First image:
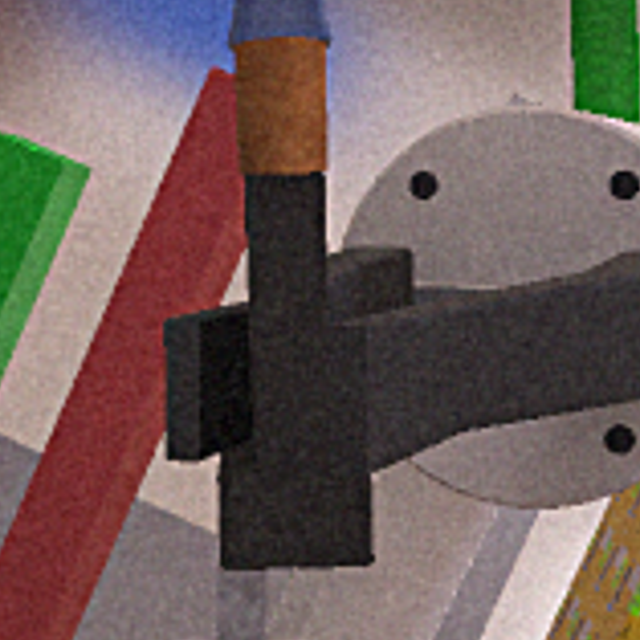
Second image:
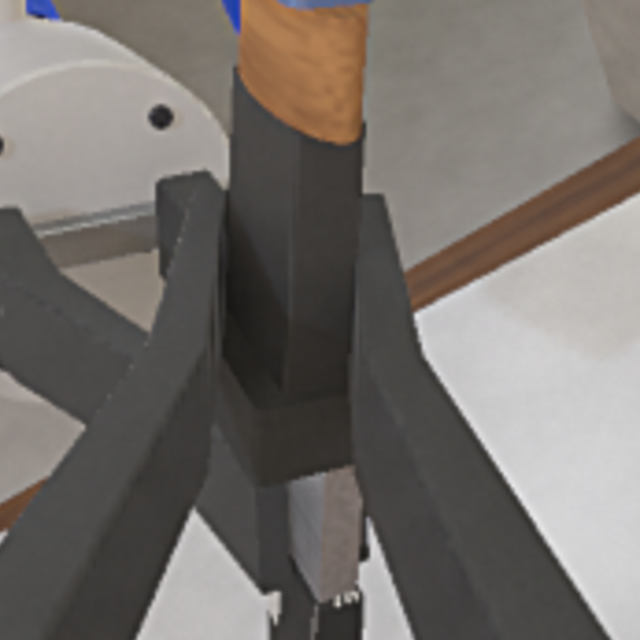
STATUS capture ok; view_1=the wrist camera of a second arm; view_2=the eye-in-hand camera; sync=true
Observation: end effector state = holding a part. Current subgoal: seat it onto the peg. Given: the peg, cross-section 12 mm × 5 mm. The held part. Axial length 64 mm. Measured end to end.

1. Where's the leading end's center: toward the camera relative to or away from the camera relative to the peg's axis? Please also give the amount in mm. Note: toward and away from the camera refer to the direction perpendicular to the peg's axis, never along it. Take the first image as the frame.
Away, 0.4 mm
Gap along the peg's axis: 1.9 mm
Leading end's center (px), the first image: [295, 538]
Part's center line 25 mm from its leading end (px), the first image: [287, 305]
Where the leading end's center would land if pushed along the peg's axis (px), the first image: [295, 555]
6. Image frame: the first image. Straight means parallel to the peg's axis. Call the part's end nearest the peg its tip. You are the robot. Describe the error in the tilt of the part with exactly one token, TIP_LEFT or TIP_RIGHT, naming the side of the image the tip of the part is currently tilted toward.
TIP_RIGHT
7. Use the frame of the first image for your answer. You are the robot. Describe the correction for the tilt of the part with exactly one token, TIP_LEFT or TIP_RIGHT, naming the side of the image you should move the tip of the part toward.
TIP_LEFT
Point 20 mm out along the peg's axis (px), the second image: [328, 262]
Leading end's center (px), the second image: [280, 413]
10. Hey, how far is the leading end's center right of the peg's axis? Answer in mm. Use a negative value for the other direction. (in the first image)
5.6
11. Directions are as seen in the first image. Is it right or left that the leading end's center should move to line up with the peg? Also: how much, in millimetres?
Left, 5.6 mm
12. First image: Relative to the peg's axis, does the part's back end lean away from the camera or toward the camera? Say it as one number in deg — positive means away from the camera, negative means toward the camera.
-2
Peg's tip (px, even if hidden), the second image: [322, 413]
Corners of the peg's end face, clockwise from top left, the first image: [220, 542], [265, 542], [267, 571], [218, 571]
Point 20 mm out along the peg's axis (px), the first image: [242, 369]
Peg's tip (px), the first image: [242, 556]
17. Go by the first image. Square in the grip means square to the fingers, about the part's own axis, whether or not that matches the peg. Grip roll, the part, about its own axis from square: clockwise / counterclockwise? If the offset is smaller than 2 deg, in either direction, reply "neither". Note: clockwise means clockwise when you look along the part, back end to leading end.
Counterclockwise
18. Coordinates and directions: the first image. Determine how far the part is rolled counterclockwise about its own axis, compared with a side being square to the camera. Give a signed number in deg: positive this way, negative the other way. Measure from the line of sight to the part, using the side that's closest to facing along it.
0
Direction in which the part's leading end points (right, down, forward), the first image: [0.04, 0.99, 0.09]
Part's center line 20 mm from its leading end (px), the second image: [288, 254]
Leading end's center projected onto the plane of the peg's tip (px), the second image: [279, 427]
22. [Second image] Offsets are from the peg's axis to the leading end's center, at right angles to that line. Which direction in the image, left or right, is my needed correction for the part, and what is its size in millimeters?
Right, 4.9 mm
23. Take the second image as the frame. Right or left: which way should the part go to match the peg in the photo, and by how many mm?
Right, 4.9 mm
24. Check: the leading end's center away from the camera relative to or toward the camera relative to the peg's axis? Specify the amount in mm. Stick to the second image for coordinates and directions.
Toward, 2.7 mm
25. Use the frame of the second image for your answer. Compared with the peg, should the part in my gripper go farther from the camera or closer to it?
It should go farther from the camera.
